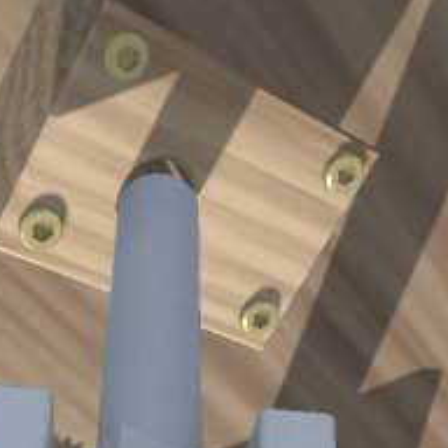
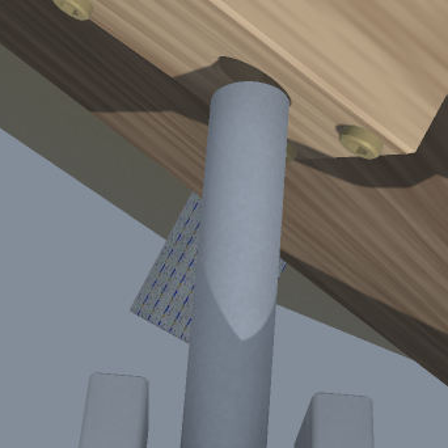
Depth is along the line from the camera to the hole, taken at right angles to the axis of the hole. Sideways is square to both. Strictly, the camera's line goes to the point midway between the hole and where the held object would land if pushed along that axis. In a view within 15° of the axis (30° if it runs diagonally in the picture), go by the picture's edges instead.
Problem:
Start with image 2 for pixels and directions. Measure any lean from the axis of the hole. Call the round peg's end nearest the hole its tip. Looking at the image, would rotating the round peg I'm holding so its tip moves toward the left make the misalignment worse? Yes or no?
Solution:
Yes
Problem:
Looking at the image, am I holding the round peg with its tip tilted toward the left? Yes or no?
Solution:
Yes
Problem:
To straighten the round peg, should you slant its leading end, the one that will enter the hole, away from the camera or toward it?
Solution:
toward
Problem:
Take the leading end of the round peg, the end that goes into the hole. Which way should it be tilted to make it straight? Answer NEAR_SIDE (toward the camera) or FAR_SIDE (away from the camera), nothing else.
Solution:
NEAR_SIDE
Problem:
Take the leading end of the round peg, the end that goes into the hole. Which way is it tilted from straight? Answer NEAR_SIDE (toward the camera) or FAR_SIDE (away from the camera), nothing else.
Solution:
FAR_SIDE
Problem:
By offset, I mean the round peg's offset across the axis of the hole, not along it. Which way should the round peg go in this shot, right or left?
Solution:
It should go left.
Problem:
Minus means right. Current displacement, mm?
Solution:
-1 mm
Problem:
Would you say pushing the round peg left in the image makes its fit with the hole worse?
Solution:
No
